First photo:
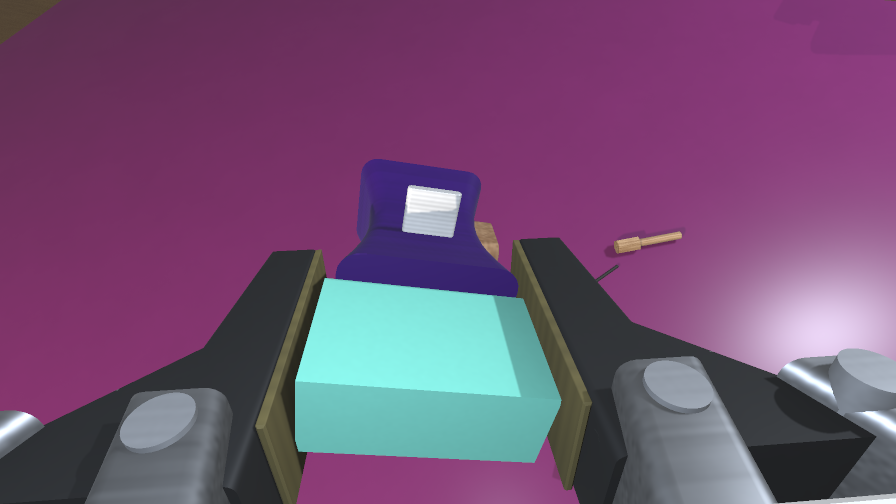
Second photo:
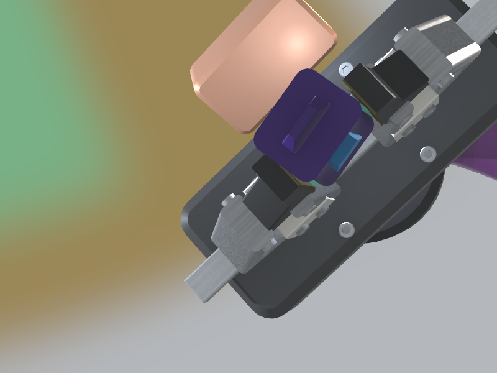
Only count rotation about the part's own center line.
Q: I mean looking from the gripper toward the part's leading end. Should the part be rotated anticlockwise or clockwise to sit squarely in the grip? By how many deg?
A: anticlockwise, 10.8 deg

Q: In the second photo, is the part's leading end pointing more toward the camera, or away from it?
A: toward
